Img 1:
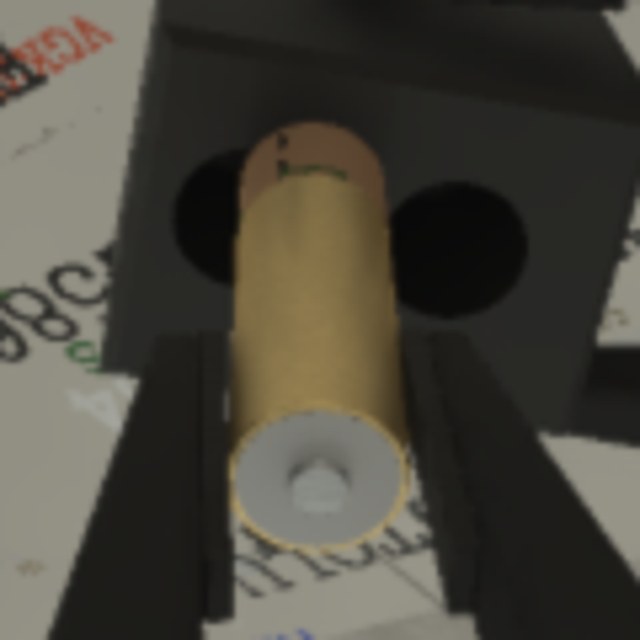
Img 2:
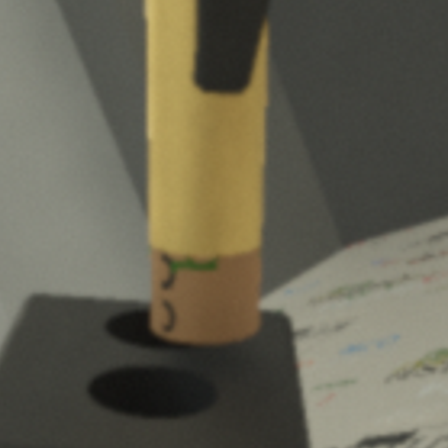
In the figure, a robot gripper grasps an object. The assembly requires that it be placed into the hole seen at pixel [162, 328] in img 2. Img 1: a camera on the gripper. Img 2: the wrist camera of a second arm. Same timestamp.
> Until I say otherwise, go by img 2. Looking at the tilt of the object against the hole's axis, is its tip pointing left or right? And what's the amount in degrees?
4° right
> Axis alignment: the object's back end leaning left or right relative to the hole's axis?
Left
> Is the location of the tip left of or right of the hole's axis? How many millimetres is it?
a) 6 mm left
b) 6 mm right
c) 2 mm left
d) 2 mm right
b
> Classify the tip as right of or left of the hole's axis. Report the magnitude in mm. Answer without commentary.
6 mm right
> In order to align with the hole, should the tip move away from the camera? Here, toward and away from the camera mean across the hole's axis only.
Yes
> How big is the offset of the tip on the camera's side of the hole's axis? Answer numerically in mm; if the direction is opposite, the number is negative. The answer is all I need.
+5
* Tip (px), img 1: [312, 185]
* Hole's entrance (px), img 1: [250, 219]
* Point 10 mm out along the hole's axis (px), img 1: [252, 262]
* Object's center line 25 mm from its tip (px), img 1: [315, 313]
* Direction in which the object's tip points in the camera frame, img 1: [-0.06, -0.47, 0.88]
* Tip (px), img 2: [205, 327]
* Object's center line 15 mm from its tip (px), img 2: [205, 216]
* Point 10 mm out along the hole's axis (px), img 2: [166, 258]
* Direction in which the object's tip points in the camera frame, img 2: [0.00, 0.92, 0.40]
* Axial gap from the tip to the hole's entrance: 3 mm
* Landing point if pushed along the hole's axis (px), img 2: [203, 345]
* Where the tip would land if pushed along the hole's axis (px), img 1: [311, 176]
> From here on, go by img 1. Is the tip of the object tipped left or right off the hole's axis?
Right
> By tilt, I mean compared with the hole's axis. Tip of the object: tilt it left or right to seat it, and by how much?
Left by 3°
